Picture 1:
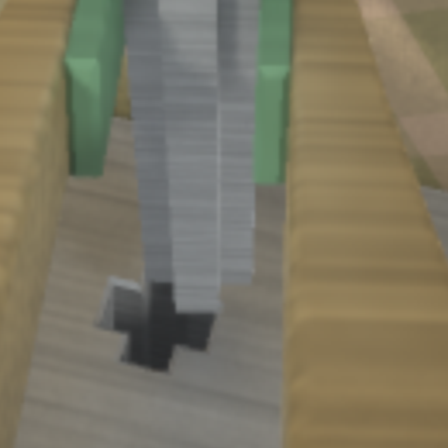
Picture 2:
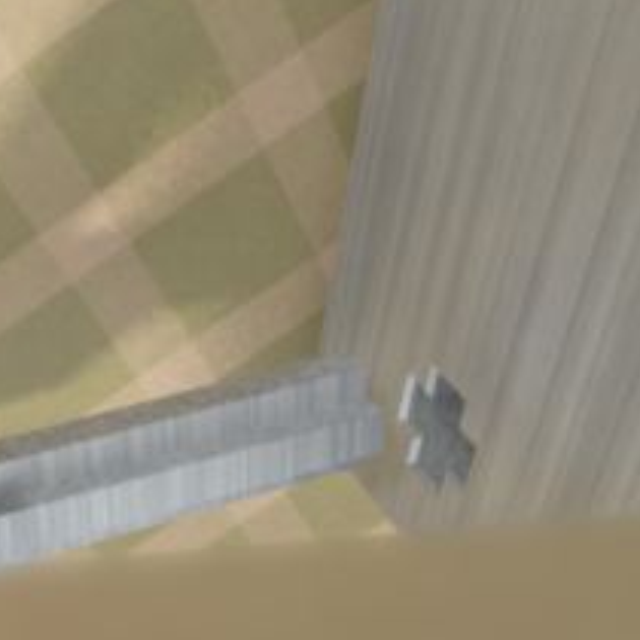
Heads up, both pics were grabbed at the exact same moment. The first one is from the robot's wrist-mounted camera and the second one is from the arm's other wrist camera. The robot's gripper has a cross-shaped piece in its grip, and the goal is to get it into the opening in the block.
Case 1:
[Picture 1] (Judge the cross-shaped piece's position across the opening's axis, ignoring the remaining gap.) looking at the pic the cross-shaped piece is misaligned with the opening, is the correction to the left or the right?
to the left
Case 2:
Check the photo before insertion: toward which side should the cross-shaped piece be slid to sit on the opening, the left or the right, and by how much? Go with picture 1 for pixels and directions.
The left, 3.6 mm
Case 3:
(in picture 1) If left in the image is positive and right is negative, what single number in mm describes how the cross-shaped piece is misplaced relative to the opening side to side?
-3.6 mm
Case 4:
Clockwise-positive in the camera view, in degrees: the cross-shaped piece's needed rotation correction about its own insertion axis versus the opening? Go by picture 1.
11.5°
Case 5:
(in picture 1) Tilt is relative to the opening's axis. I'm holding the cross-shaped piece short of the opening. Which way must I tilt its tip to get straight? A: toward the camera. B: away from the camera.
A
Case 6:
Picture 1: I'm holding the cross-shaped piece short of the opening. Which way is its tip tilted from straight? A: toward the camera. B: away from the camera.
B
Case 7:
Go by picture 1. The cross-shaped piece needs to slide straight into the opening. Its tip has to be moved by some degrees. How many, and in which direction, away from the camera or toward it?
1.5 degrees, toward the camera.
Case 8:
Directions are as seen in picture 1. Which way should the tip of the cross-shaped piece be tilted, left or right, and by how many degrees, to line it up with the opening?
Left, 2.1 degrees
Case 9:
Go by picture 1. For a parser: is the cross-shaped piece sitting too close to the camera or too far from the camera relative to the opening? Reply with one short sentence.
It is too far from the camera.
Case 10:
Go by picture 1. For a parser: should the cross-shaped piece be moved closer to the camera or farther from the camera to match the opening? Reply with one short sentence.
It should be moved closer to the camera.
